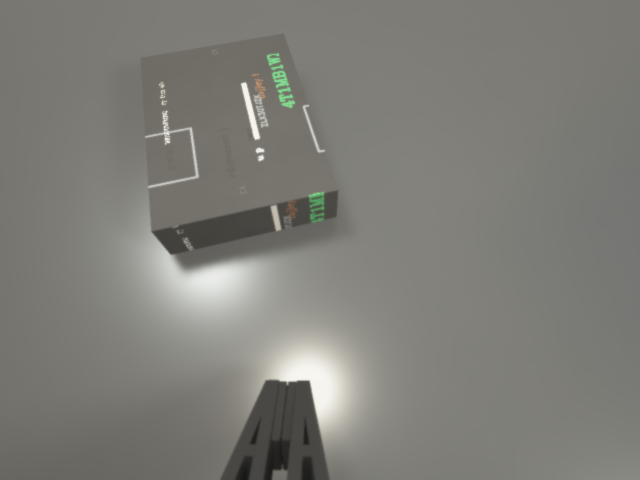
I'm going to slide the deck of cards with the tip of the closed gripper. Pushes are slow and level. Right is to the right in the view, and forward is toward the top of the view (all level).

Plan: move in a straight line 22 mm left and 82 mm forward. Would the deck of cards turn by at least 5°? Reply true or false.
false
